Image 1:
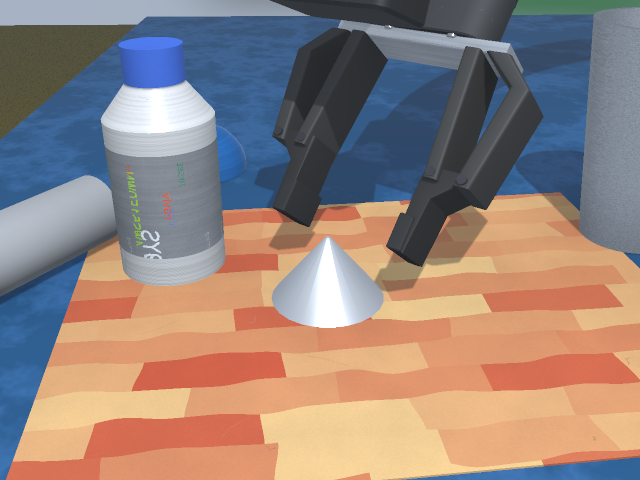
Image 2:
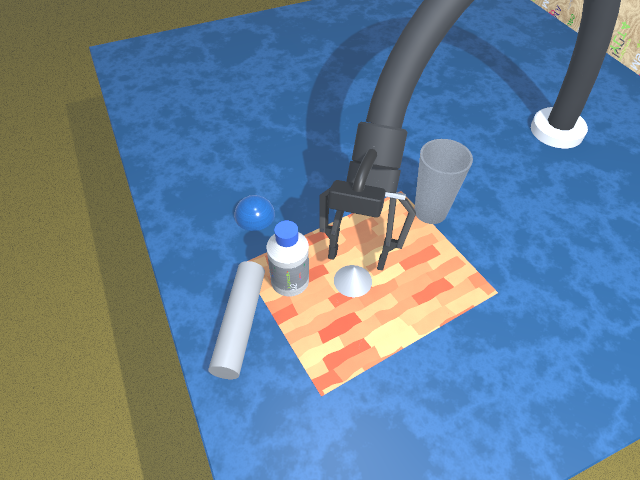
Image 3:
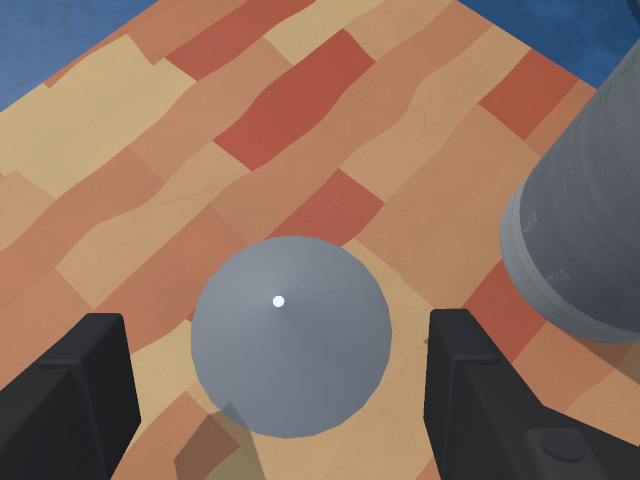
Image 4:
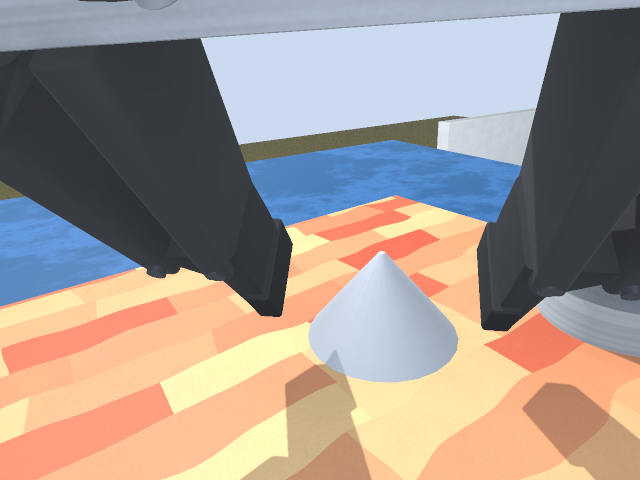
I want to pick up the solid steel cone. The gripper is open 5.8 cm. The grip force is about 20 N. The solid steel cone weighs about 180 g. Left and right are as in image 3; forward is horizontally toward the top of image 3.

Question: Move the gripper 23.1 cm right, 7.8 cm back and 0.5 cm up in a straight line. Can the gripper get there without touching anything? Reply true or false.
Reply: false
